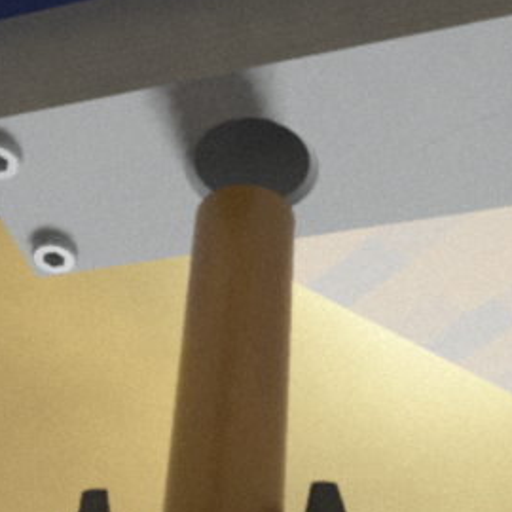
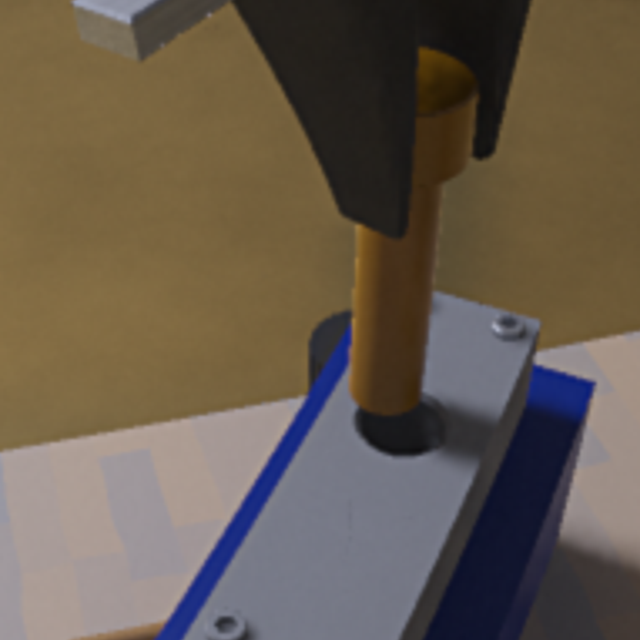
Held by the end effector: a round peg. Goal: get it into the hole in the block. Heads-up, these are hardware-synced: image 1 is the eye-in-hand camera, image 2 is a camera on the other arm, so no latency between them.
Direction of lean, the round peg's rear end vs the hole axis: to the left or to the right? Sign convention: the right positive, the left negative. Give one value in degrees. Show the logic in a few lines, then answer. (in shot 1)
Tip at x=245, y=210
30 mm back along its center line: x=232, y=390
If it were straight, that would be at x=232, y=390
The difference has a component of 0.0 px to the left
At about 8.34 px/mm, that's 0.0 / 8.34 = 0.0 mm
Its rear end leans asin(0.0 / 30) = 0° that way
Final answer: 0

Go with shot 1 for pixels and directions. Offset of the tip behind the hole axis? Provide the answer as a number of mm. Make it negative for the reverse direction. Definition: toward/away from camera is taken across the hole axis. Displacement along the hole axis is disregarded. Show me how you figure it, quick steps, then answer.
Shot 1: tip at x=245, y=210, hole at x=251, y=168
Shot 2: tip at x=385, y=396, hole at x=402, y=422
Let g be the gap along the axis, d the offset away from shot 1's camera, and s the offset to the right in shot 1
s ≈ -0.3 mm
In shot 1 it looks 5.7 mm out along the axis: 0.69 g + 0.72 d = 5.7
In shot 2 it looks -3.8 mm across the axis (right is positive): -0.83 d - 0.55 s = -3.8
Solving: g = 3.3 mm, d = 4.8 mm
Final answer: 4.8
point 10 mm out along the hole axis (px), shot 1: x=247, y=222
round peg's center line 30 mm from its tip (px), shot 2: x=395, y=267
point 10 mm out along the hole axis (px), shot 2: x=407, y=382
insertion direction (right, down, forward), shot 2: [0.06, 0.76, 0.65]
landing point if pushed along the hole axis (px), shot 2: x=383, y=409
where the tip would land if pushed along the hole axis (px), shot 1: x=247, y=193
